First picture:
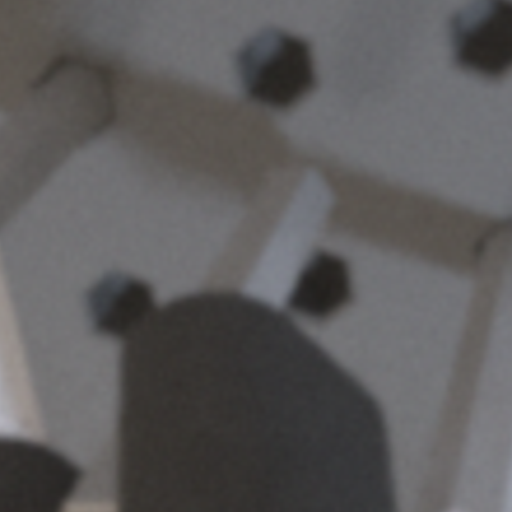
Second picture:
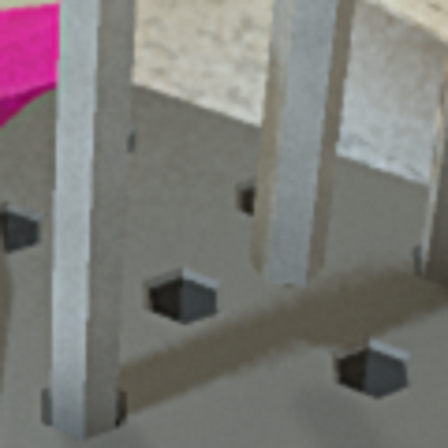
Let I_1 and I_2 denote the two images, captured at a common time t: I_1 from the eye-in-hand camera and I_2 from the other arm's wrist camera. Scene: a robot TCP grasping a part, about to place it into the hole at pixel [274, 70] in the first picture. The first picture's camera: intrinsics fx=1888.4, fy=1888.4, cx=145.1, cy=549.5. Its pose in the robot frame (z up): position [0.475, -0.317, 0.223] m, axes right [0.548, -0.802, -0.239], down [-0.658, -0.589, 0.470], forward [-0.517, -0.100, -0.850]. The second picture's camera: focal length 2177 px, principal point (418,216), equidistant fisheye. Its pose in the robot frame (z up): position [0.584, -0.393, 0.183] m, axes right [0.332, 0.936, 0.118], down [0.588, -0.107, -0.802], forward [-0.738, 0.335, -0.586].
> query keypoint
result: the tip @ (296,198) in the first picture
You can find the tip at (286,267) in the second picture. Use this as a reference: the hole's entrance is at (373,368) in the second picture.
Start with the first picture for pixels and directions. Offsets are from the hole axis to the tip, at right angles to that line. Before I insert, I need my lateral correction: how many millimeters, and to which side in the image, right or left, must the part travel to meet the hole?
5 mm, left
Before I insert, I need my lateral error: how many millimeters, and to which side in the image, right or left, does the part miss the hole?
5 mm, right
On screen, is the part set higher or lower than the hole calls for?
lower
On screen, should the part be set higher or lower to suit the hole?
higher
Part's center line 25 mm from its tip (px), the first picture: (249,283)
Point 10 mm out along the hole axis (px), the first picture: (256,95)
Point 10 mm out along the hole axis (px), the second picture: (383,298)
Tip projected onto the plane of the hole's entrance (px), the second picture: (277,347)
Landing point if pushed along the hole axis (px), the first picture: (314,165)
